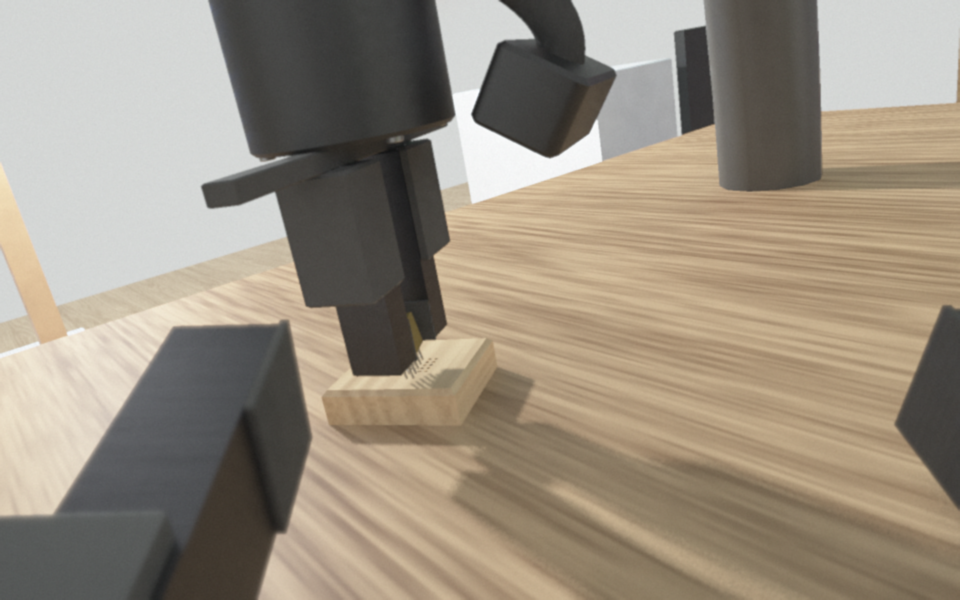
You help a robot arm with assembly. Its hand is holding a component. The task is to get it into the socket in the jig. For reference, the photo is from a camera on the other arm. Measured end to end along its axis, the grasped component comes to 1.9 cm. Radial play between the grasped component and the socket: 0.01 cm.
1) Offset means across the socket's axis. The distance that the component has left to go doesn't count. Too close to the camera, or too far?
Too close.
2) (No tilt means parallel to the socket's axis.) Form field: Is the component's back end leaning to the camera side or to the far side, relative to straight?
The back end leans 10.7° to the camera side.
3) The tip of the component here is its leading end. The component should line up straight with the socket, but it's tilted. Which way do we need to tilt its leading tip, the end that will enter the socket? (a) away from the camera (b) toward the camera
b
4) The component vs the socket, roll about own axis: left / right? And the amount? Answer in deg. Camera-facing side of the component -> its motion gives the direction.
0.8 deg left
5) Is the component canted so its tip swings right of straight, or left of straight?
Right
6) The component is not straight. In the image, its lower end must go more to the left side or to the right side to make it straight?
left
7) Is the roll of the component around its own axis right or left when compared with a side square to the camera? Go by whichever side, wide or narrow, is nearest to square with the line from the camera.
left
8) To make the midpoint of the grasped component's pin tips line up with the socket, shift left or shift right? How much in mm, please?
4.8 mm right
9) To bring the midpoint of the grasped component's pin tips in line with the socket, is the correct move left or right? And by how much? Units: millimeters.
4.8 mm right
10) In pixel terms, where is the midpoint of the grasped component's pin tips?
(415, 368)
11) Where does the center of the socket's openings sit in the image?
(427, 364)
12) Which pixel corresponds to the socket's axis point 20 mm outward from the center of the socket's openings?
(417, 313)
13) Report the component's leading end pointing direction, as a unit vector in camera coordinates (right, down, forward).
[0.28, 0.82, 0.50]
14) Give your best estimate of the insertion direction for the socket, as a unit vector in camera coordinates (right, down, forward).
[0.17, 0.93, 0.32]
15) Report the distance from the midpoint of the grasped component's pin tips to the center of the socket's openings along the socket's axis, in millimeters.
2.6
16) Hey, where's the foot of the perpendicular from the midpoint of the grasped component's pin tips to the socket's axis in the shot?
(426, 358)
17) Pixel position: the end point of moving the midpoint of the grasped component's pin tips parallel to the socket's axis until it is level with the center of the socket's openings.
(416, 375)
